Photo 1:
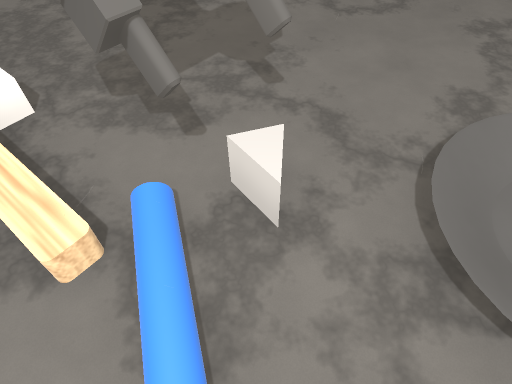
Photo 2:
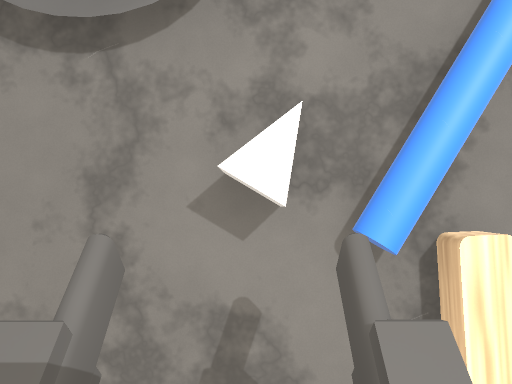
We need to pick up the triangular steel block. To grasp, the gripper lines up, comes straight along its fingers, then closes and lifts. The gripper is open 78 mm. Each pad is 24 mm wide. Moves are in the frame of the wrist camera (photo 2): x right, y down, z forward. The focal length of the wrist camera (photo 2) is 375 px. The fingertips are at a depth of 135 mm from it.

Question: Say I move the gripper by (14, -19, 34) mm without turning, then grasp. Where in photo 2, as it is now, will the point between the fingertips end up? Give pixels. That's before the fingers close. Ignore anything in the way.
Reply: (267, 197)

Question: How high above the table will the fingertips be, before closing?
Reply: 42 mm

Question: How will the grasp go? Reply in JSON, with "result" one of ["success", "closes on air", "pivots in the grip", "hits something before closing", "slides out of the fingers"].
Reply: {"result": "slides out of the fingers"}

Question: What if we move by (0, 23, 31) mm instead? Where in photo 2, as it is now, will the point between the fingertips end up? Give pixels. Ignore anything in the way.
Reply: (234, 292)

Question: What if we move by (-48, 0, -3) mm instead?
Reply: (94, 252)

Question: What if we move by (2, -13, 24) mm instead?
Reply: (239, 211)

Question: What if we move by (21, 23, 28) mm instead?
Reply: (281, 294)

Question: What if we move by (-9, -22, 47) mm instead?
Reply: (217, 189)

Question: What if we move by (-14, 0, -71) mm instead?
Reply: (116, 317)

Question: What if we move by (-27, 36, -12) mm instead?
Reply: (146, 365)

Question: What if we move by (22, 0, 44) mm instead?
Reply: (282, 236)
